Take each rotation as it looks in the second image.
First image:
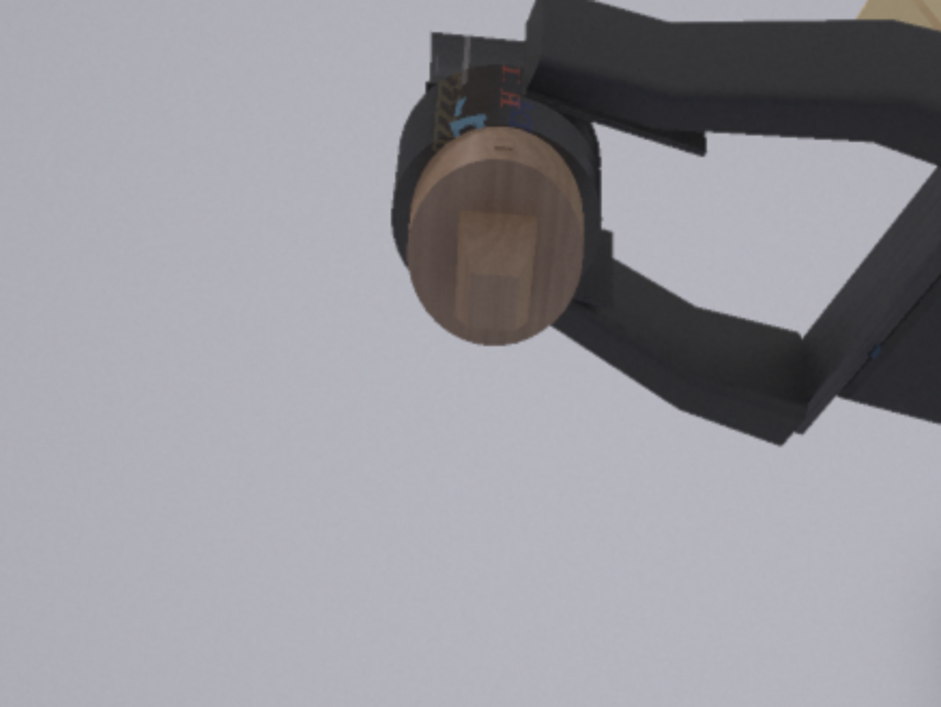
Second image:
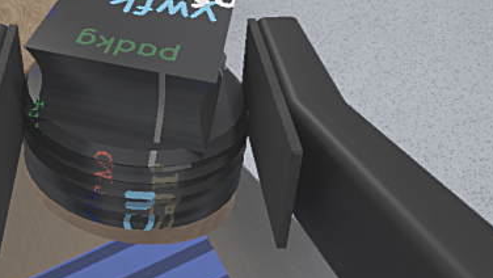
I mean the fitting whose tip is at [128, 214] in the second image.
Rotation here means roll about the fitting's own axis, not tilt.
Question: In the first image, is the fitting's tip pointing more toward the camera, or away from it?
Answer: toward
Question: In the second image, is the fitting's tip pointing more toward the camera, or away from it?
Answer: away
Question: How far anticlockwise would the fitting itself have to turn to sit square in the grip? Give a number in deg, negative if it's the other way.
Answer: 15.5
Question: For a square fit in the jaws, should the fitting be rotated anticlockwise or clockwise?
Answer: anticlockwise
